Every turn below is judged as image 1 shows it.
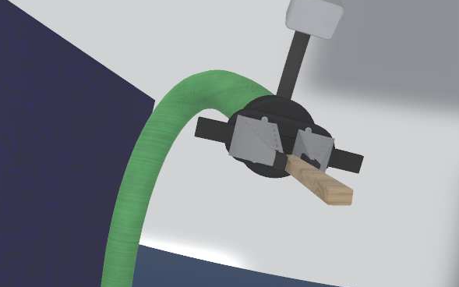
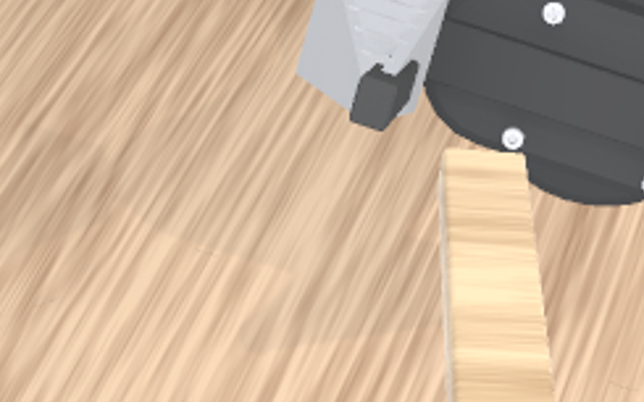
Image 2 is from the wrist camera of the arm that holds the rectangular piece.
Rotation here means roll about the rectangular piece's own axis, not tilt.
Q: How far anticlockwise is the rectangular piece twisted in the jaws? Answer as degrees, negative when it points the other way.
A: 9
